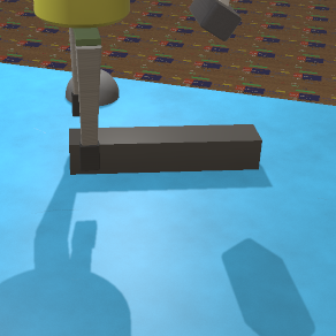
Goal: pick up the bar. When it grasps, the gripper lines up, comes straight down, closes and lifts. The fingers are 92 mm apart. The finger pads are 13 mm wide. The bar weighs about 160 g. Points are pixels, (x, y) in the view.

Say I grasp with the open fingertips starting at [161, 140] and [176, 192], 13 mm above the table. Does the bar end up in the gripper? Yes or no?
Yes
